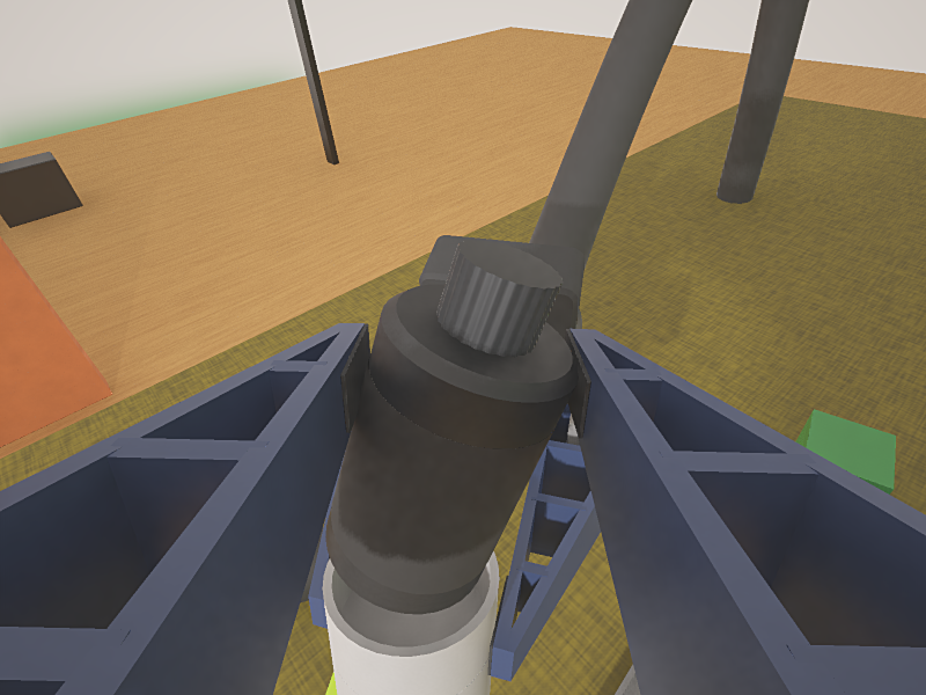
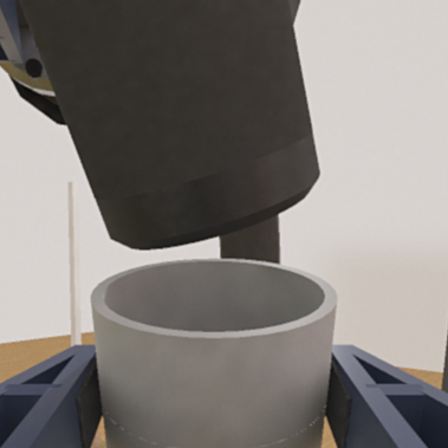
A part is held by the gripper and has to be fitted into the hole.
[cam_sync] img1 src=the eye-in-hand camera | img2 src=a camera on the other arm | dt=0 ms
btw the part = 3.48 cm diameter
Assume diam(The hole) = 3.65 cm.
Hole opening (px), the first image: (412, 570)
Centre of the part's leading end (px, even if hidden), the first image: (405, 542)
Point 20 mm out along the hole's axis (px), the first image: (410, 505)
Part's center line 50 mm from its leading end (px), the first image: (476, 352)
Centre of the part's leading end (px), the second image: (215, 214)
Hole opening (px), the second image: (213, 289)
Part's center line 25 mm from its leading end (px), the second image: (166, 41)
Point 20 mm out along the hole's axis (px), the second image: (213, 162)
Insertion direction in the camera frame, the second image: [0.00, 0.90, 0.43]
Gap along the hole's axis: 11.9 mm
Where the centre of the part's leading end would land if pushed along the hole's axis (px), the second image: (215, 284)
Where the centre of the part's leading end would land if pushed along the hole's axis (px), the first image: (407, 580)

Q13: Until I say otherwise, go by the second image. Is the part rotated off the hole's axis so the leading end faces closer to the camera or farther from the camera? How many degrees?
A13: Farther, 2°

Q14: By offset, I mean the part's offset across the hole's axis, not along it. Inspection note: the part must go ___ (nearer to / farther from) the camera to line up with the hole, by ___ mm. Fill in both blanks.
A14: Nearer to, 2.9 mm

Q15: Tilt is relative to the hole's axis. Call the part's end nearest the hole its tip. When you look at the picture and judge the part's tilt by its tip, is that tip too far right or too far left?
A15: The tip is too far right.

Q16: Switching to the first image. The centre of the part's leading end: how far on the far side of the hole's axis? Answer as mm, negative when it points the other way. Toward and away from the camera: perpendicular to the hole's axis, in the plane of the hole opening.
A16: -2.5

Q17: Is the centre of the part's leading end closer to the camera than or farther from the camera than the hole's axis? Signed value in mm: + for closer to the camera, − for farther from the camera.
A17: 2.5
